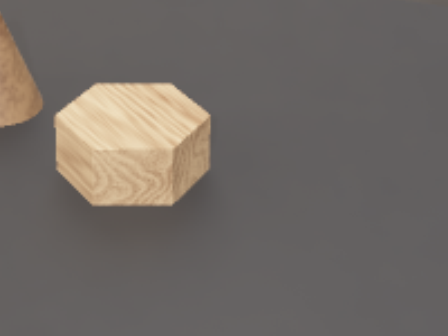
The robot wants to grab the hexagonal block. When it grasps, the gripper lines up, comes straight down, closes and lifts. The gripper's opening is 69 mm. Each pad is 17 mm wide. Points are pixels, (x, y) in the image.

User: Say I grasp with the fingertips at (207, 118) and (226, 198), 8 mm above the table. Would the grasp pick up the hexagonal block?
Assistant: No
